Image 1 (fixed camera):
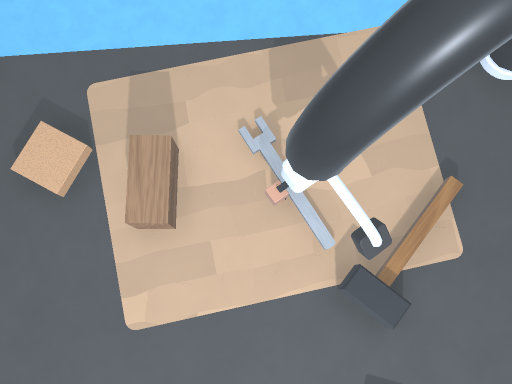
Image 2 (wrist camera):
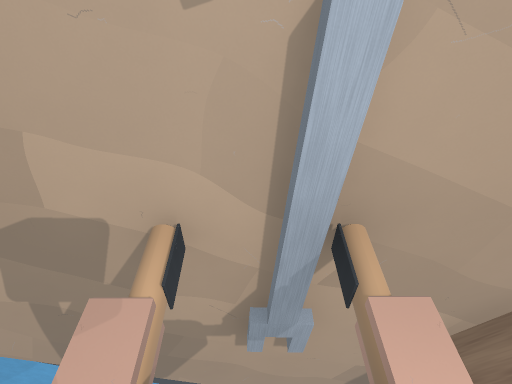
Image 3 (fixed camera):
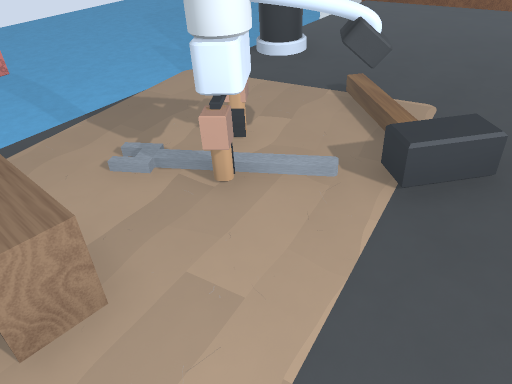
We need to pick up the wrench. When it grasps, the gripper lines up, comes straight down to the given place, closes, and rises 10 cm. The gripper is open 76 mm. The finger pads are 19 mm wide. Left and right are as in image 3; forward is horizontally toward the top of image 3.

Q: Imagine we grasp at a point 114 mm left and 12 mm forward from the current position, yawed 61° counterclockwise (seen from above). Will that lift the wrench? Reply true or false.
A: false
